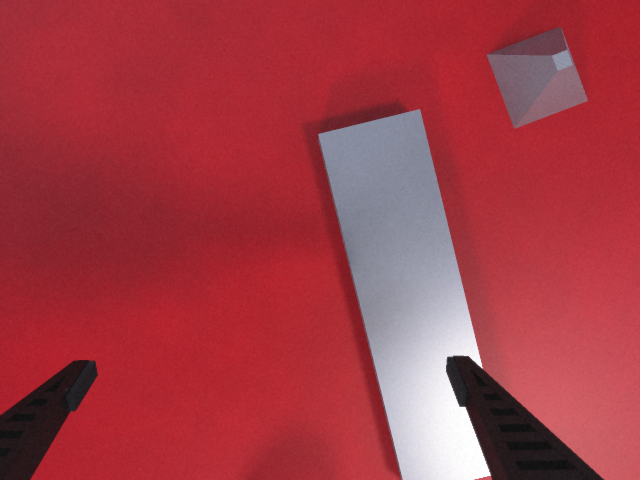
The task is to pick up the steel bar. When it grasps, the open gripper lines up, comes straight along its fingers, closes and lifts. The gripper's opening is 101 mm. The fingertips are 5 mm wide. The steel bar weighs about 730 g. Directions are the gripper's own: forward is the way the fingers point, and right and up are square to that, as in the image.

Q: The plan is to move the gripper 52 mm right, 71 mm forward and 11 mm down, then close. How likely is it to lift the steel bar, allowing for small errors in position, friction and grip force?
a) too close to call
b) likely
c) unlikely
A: b

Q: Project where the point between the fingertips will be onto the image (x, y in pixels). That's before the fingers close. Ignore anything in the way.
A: (411, 289)

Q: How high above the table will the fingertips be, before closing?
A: 10 mm

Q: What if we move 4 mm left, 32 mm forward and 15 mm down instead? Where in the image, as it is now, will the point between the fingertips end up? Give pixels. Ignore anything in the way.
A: (267, 350)

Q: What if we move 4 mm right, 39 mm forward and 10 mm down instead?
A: (292, 328)

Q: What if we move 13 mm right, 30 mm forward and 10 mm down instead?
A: (317, 340)

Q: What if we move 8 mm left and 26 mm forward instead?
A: (253, 321)

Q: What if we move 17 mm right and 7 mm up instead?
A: (332, 342)

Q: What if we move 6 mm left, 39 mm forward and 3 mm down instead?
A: (262, 311)

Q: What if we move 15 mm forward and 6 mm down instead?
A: (275, 355)
